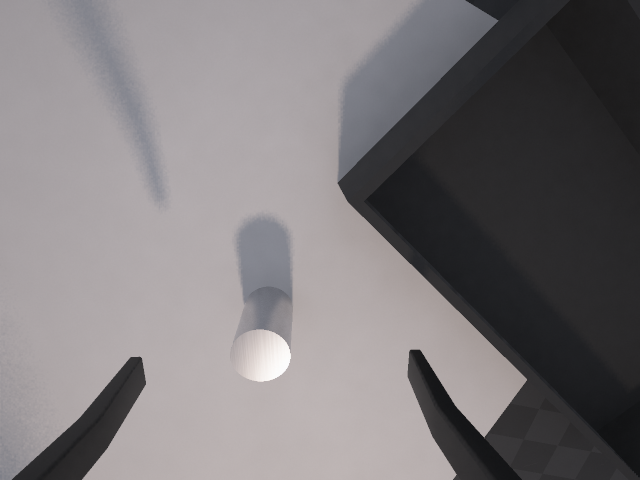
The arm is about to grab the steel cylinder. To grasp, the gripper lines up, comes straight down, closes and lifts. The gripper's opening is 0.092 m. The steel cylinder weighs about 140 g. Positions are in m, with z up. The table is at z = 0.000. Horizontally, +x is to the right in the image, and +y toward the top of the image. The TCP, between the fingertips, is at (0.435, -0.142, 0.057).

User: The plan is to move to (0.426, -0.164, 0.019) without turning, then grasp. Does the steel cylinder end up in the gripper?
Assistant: No

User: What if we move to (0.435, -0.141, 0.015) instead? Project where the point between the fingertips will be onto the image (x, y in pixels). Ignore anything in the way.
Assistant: (283, 308)

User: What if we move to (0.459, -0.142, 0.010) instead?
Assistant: (333, 303)

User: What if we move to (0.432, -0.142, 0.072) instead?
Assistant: (265, 396)

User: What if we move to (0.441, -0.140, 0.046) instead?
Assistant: (294, 344)
